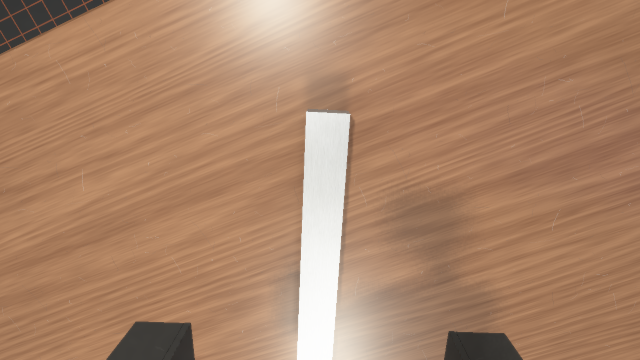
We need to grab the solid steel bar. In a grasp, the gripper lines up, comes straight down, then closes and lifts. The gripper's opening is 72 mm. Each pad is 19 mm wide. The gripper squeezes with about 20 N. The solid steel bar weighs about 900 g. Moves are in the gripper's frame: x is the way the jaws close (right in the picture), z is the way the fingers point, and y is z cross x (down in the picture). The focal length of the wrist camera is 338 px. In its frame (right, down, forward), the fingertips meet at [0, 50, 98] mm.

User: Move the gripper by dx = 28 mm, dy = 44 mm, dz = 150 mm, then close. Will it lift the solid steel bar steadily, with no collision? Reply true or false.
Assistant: false

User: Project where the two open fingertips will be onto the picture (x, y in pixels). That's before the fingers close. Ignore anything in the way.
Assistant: [311, 244] and [407, 247]

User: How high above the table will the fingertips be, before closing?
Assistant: 7 mm

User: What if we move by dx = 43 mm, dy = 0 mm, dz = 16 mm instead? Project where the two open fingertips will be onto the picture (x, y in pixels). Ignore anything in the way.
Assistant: [340, 316] and [558, 323]

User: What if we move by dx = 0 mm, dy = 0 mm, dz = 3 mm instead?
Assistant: [197, 341] and [440, 349]

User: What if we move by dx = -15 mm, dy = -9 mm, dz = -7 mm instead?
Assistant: [125, 340] and [400, 349]
